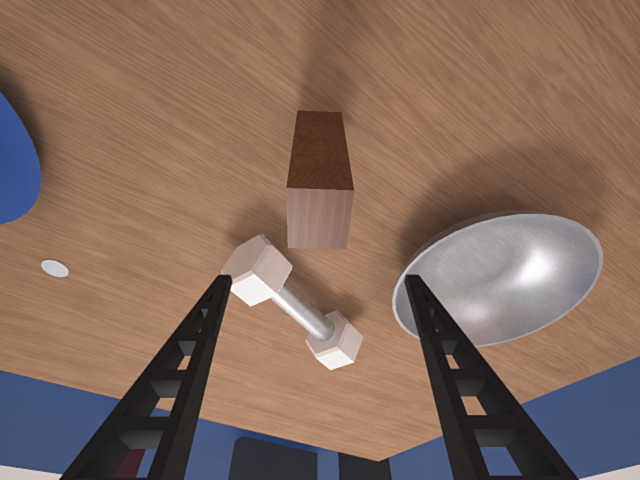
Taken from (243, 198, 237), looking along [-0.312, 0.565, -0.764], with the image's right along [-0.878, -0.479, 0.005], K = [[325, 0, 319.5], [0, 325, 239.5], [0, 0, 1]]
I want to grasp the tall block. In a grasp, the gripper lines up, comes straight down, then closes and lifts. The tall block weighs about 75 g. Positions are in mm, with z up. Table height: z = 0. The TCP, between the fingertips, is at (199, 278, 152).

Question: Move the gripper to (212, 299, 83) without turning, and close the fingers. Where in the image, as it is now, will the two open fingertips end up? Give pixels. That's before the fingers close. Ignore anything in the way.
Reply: (223, 204) and (339, 203)

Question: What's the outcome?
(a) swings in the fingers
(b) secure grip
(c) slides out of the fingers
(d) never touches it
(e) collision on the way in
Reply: e

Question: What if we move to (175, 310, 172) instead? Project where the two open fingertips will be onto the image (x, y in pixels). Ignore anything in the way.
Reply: (252, 381) and (412, 380)

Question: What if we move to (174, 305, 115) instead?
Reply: (273, 273) and (396, 273)
